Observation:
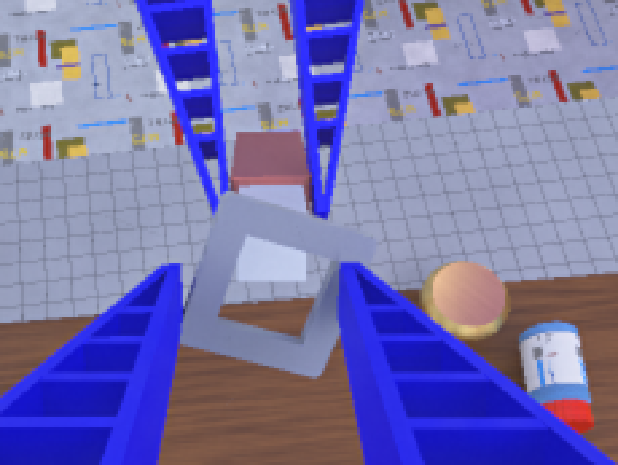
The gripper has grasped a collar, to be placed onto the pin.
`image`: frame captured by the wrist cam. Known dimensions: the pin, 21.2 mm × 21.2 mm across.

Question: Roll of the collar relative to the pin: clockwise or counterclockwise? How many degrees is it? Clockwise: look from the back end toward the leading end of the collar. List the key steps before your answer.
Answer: Across its leading end, its midline runs from [197, 265] to [344, 305]
Matched to the pin, that would run from [194, 291] to [350, 280]
So it's rolled about 20° clockwise
Final answer: 20 degrees clockwise

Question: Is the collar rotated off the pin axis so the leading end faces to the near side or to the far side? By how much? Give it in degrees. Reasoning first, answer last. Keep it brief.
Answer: Leading end at [272, 285]
10 mm back along its center line: [280, 302]
If it were straight, that would be at [273, 301]
The difference has a component of 1.1 px to the far side
At about 4.1 px/mm, that's 1.1 / 4.1 = 0.3 mm
Its back end leans asin(0.3 / 10) = 2° that way, so its leading end points to the near side
Final answer: 2 degrees to the near side

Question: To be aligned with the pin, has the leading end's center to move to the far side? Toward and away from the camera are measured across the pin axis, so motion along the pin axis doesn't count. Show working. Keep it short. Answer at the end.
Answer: Leading end at [272, 285], pin at [271, 248]
Gap along the axis ≈ 54.3 mm
Pushed straight on, it lands at [270, 219]
Its miss has a component of 28.8 px to the near side
Scale that way ≈ 3.2 px/mm
Offset = 28.8 / 3.2 = 9.0 mm
Final answer: yes

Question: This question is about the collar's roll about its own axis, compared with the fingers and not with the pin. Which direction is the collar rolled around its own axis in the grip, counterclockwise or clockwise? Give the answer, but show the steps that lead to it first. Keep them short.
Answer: Across its leading end, its midline runs from [197, 265] to [344, 305]
Square in the fingers, that would run from [194, 291] to [350, 280]
So it's rolled about 20° clockwise
Final answer: clockwise

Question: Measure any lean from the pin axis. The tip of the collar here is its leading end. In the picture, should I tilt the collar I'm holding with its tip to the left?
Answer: No

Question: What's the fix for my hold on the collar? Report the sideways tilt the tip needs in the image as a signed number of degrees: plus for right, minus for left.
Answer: 8°
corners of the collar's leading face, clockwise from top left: [223, 188], [375, 234], [315, 371], [174, 335]
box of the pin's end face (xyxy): [236, 213, 307, 281]
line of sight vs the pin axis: 19 degrees
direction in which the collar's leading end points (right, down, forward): [-0.09, -0.48, 0.87]
